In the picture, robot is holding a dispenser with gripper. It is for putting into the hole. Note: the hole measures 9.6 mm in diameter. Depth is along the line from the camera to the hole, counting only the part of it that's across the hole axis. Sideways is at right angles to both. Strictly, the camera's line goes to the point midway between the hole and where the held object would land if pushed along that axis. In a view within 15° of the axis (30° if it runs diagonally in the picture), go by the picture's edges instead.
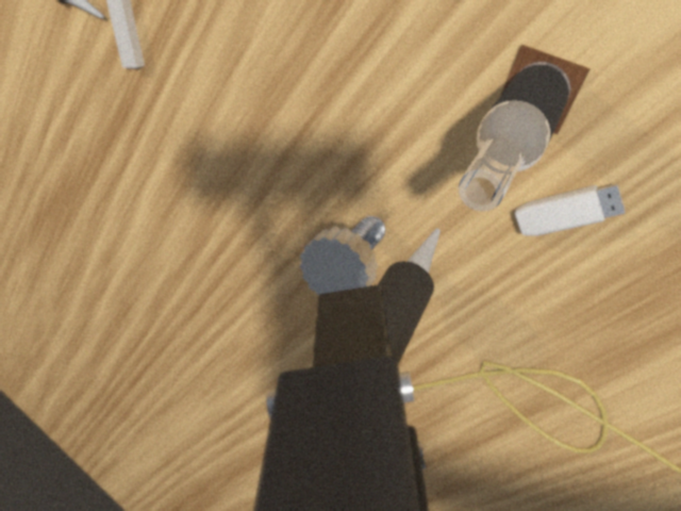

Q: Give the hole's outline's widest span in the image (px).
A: 31 px
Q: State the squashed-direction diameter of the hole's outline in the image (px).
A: 27 px
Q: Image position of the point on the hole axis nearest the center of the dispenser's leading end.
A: (473, 202)
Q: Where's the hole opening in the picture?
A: (480, 191)
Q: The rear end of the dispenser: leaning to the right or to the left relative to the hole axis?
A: Right
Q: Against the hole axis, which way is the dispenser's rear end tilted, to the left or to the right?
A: Right
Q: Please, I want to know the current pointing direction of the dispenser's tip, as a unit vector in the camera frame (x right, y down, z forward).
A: [0.41, -0.55, 0.73]
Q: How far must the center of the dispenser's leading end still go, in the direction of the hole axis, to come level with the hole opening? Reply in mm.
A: 7.9 mm
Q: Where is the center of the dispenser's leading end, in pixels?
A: (437, 230)
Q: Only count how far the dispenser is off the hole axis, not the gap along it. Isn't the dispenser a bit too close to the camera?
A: No
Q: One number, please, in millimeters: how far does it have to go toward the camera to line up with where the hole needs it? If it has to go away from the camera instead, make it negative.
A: +15.4 mm
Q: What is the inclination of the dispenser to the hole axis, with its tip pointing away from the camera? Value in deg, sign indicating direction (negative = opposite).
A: -1.8
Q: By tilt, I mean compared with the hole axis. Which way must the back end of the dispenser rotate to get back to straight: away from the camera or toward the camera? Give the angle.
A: Toward the camera, 1.8°
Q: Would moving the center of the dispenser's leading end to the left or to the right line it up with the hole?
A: Right
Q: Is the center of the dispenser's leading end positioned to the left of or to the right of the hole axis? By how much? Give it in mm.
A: Left, 4.8 mm
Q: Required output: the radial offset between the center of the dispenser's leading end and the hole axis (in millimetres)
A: 16.2 mm
